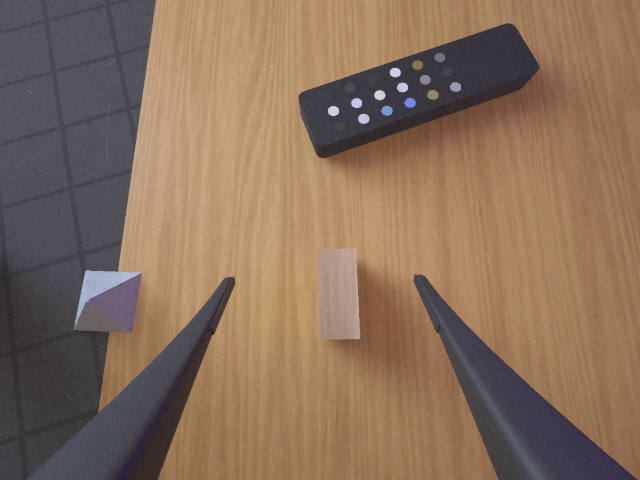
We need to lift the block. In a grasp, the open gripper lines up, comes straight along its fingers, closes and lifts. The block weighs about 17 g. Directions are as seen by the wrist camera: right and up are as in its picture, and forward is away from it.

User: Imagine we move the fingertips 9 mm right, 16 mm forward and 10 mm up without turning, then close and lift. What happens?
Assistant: The fingers miss it, and close on air.

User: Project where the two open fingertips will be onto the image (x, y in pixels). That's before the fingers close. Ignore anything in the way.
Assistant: (259, 256) and (421, 254)
